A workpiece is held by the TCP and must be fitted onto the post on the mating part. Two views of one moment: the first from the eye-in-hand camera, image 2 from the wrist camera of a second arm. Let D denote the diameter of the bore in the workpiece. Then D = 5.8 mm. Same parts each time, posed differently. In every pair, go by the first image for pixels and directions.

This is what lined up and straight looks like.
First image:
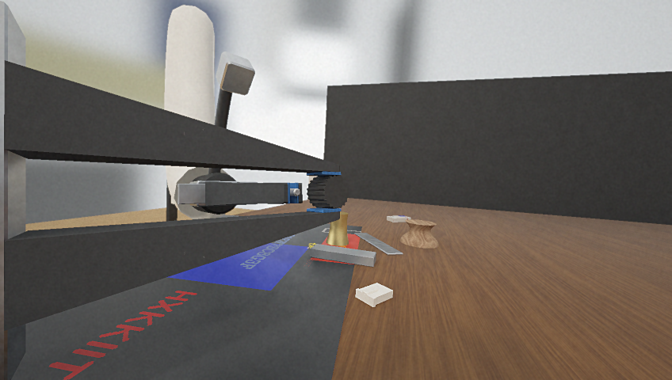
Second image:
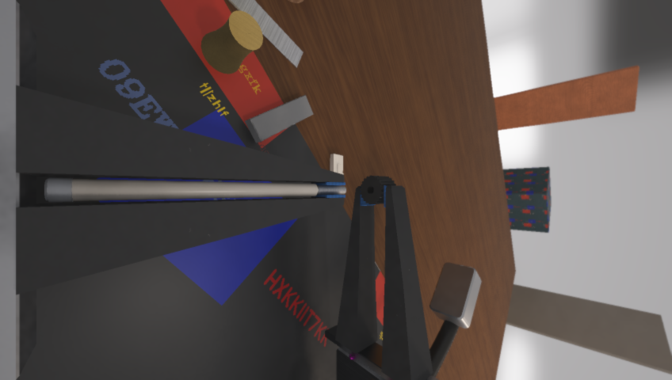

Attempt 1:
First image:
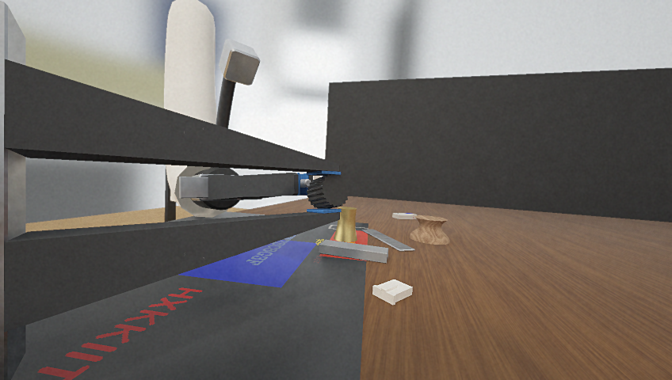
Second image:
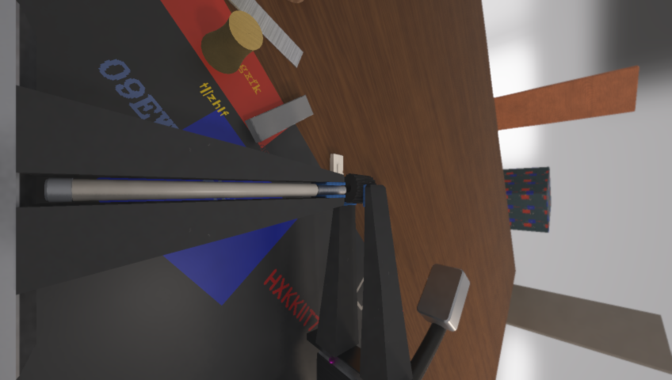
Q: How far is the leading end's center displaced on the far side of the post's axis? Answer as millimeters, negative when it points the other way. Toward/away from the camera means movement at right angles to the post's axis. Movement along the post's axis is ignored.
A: 1.1
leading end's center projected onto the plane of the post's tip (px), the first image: [310, 193]

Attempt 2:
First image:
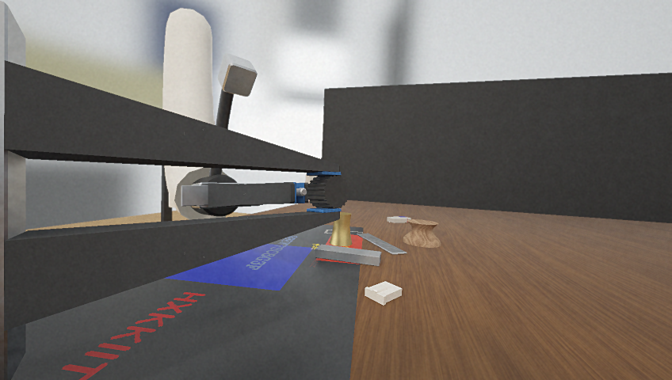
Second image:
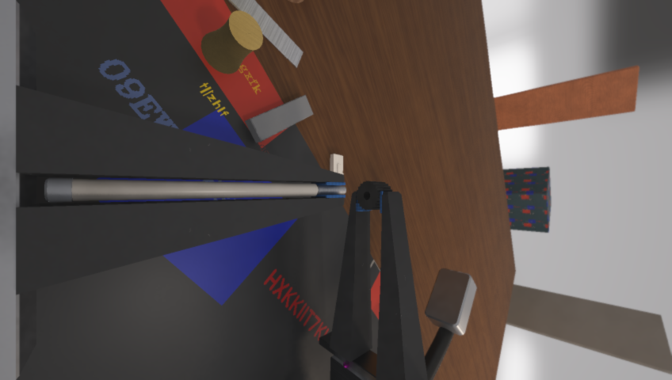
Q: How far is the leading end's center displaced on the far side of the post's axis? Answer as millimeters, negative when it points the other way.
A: -3.8
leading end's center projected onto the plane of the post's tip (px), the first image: [299, 192]
